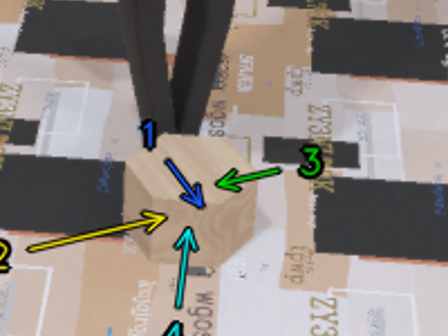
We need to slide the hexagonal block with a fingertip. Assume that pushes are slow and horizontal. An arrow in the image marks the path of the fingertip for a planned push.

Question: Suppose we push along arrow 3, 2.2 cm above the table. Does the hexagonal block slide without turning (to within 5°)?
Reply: Yes.
